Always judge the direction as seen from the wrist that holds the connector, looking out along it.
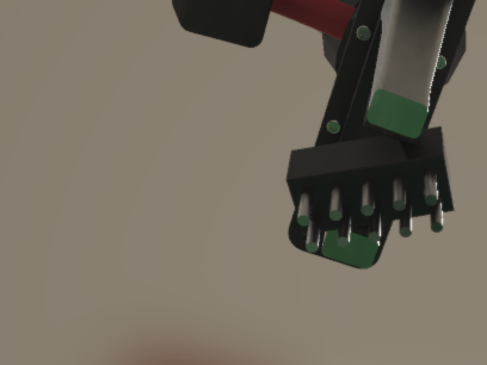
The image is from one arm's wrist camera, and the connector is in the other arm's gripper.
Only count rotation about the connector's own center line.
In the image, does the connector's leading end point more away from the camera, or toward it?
Toward

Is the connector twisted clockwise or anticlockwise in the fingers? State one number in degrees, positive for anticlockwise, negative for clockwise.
-30.4
